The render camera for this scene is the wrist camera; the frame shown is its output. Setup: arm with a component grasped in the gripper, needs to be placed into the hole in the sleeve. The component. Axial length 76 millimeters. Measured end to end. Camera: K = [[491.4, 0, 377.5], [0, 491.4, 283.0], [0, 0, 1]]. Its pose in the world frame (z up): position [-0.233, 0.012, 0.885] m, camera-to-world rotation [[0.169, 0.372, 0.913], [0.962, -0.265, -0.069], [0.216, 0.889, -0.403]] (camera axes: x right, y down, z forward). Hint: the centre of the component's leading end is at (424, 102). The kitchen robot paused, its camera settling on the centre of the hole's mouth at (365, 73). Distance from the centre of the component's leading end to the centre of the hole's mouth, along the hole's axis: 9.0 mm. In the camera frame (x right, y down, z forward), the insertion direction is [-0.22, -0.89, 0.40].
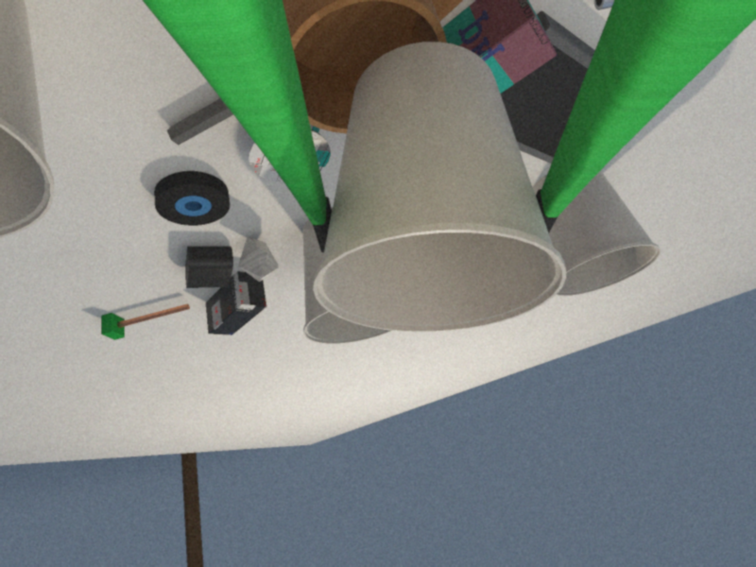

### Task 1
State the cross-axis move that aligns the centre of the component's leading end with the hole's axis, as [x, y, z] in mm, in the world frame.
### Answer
[-12.5, -18.2, 0.0]
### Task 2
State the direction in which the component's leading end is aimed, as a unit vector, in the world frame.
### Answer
[0.04, 0.20, -0.98]
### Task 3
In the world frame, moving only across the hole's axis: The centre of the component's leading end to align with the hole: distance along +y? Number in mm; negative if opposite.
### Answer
-18.2
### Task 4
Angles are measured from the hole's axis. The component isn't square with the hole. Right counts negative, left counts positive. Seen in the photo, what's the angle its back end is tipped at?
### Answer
11°
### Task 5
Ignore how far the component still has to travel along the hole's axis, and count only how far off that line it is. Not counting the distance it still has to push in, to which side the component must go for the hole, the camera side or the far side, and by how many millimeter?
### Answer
To the camera side, 14.1 mm.
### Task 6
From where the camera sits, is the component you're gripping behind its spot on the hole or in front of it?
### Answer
Behind
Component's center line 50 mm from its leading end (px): (431, 218)
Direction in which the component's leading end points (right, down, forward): [-0.01, -0.91, 0.41]
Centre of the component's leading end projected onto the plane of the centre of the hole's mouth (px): (418, 84)
